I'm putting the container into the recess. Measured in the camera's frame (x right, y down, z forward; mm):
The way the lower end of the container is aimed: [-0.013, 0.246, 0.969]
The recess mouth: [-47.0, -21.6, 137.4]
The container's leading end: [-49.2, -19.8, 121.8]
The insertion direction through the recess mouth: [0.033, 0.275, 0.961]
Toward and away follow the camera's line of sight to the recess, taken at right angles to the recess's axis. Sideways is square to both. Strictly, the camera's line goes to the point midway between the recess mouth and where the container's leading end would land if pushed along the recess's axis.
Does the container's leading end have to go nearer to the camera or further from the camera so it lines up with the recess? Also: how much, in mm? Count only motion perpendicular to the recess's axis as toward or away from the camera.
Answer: Further, 3 mm
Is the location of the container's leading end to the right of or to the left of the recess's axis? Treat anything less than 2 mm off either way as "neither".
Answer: Left
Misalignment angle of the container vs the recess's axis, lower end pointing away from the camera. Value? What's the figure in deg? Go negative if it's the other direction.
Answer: +3
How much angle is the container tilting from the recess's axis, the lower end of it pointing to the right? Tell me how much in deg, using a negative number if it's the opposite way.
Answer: -1
